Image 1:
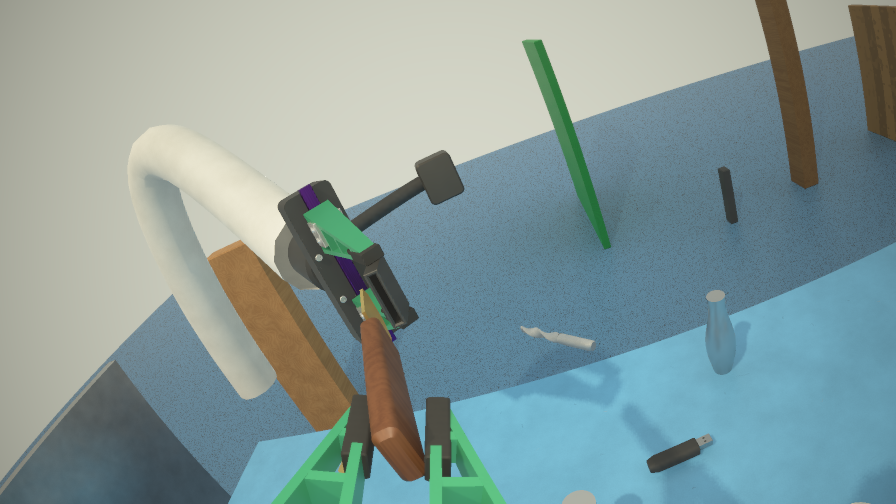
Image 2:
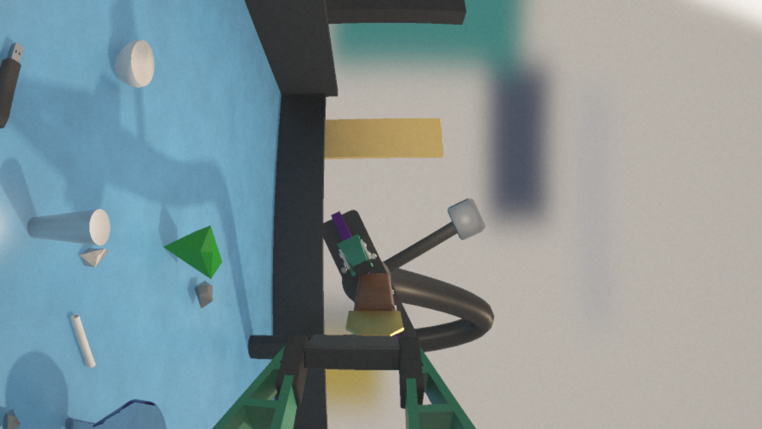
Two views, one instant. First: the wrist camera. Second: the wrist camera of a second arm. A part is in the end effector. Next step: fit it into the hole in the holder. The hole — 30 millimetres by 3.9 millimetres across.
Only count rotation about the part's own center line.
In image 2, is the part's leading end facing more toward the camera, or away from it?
Toward

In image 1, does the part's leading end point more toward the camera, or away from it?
Away

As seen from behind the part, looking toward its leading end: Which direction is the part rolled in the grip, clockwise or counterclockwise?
Counterclockwise

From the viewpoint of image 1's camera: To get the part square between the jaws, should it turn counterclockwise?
No
